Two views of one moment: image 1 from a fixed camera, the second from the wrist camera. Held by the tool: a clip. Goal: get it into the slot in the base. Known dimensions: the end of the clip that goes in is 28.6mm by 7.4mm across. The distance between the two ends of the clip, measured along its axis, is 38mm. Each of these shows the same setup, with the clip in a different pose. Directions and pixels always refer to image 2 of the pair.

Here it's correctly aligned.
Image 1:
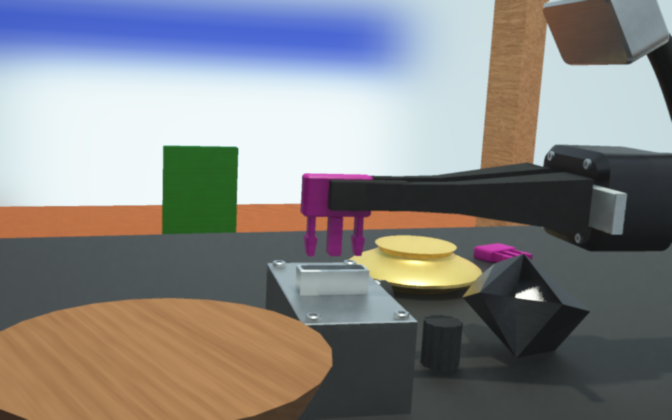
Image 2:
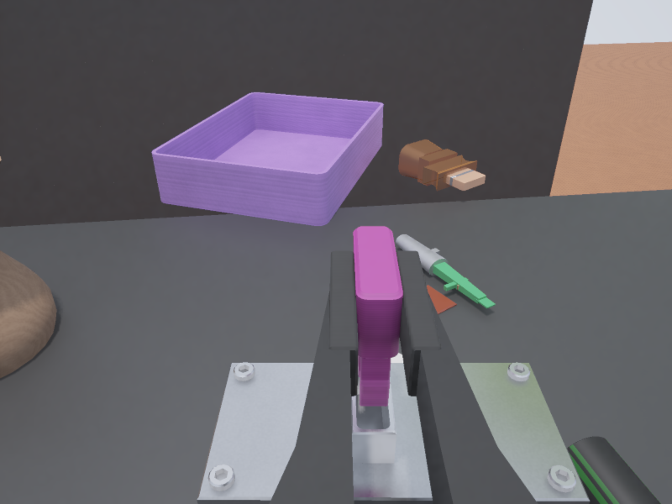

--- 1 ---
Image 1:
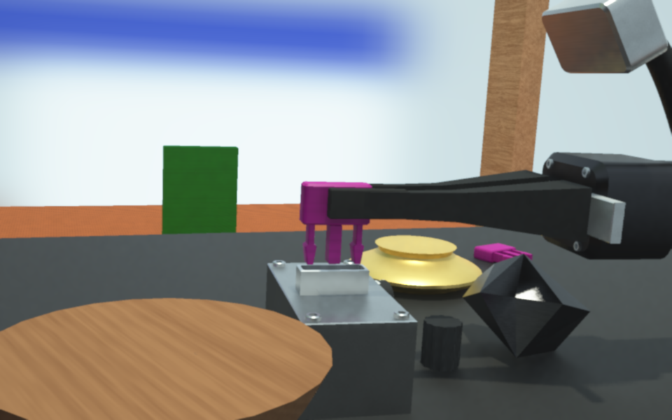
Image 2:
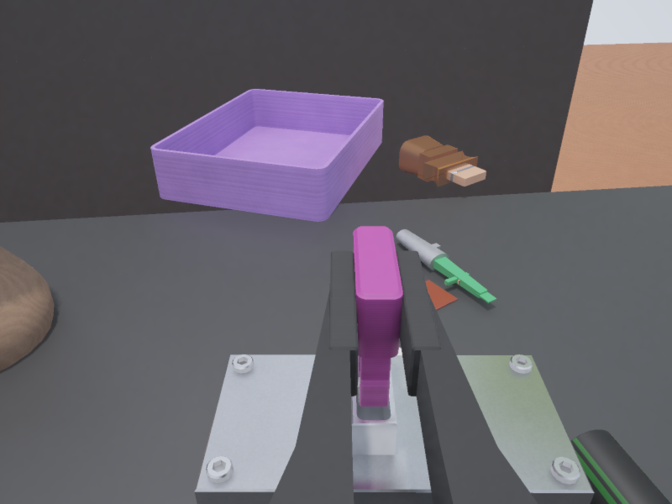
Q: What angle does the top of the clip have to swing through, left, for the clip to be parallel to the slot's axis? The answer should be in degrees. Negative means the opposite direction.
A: 0
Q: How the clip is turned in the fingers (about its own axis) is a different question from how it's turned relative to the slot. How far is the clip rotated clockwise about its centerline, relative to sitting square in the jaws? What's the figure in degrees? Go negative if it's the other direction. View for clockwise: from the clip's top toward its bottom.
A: 0
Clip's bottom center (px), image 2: [371, 371]
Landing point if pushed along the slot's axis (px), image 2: [371, 377]
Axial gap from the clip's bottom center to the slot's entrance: 2.4 mm

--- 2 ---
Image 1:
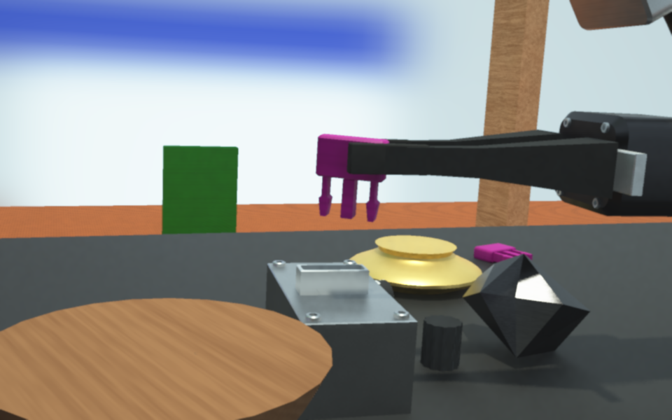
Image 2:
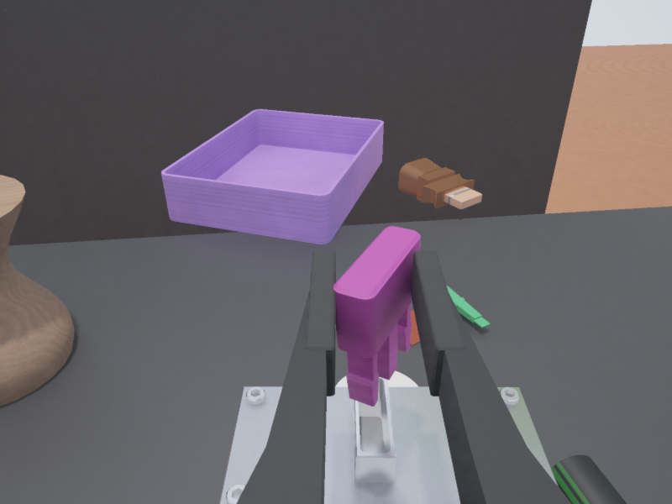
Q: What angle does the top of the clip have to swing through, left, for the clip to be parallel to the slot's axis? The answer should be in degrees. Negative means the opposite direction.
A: -3
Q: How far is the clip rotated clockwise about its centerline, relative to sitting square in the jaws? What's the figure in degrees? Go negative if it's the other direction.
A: 28
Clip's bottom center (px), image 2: [381, 370]
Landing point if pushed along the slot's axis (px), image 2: [378, 428]
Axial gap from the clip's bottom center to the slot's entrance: 23.9 mm

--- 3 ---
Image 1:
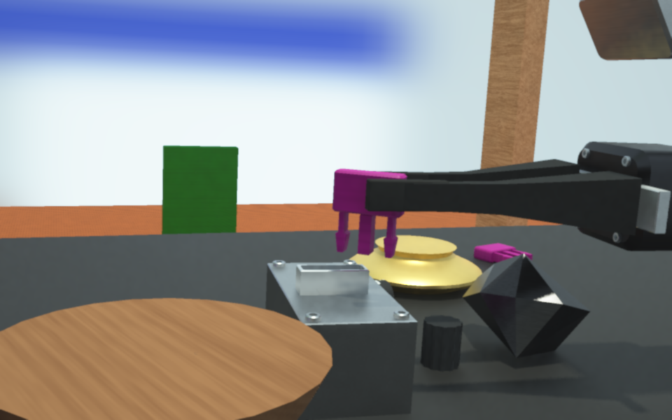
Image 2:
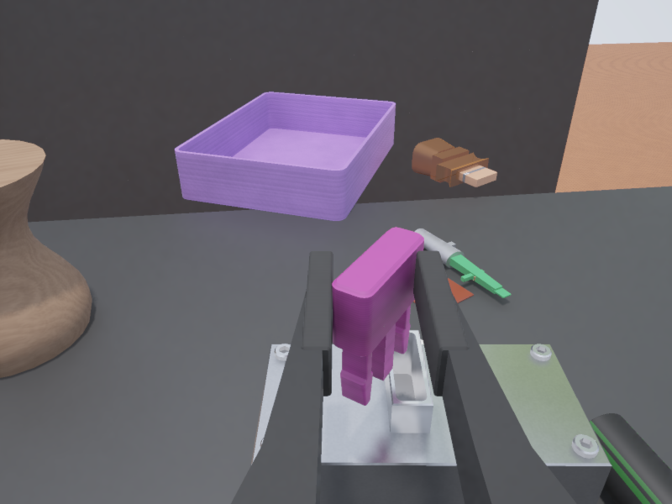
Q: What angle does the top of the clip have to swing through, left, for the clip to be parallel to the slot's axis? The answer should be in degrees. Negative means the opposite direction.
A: 0
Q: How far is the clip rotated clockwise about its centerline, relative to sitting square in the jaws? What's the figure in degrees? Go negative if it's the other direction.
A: 31
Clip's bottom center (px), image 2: [376, 371]
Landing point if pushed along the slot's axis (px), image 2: [375, 394]
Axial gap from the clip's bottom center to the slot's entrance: 9.2 mm

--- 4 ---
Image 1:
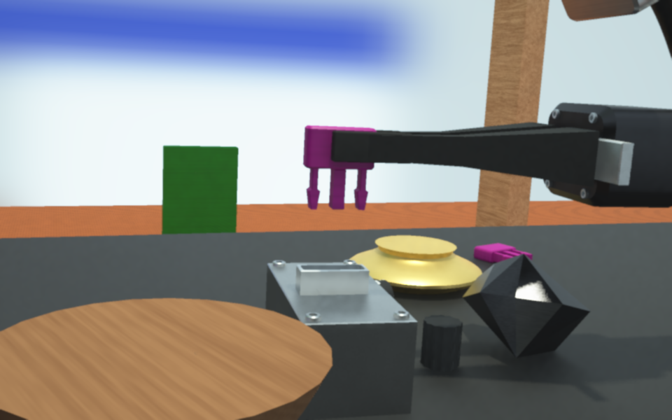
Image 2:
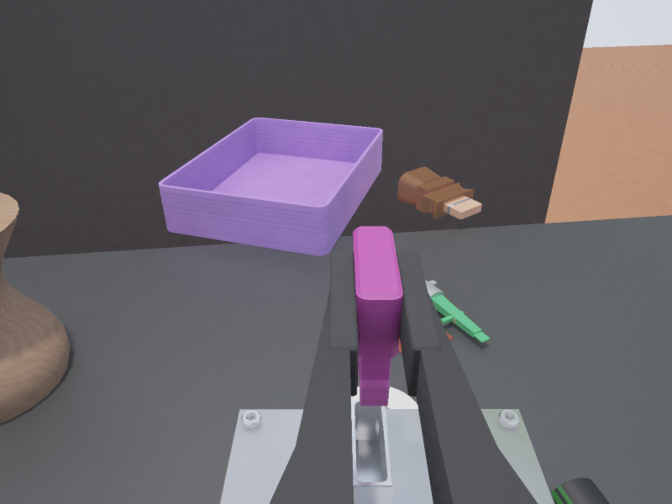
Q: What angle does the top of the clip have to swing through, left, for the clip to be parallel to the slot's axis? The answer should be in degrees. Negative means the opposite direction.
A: 0
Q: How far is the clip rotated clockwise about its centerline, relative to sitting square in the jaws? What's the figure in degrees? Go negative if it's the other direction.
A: 0
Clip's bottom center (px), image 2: [371, 371]
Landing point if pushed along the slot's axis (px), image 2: [369, 439]
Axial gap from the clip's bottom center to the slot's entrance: 28.3 mm

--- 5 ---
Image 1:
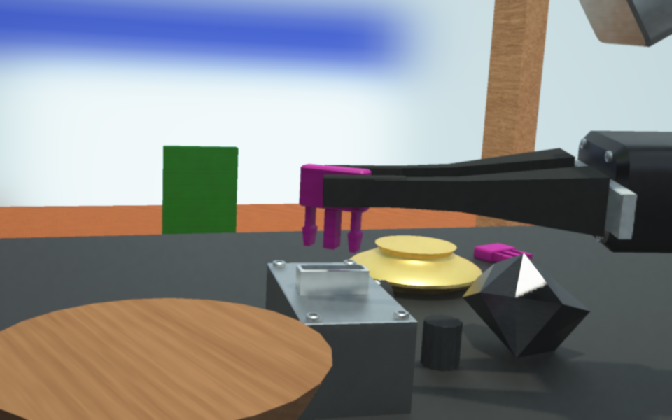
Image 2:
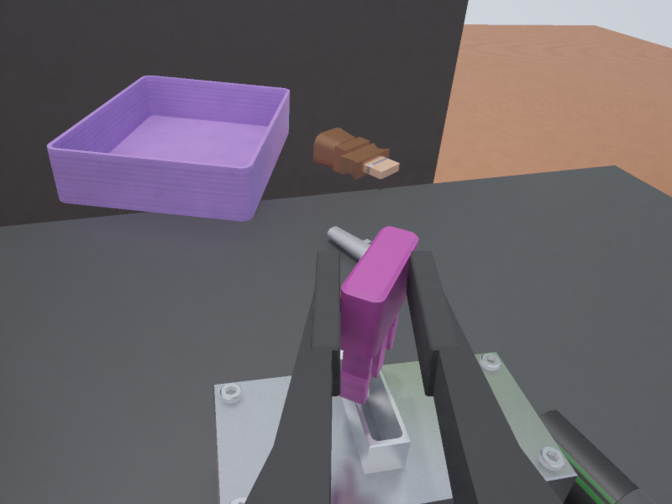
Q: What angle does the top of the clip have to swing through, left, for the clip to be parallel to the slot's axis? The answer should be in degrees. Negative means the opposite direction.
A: 0
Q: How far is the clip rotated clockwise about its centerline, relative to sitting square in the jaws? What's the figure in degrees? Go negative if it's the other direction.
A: 22
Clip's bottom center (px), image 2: [367, 368]
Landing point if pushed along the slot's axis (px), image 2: [363, 392]
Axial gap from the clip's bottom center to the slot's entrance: 10.0 mm
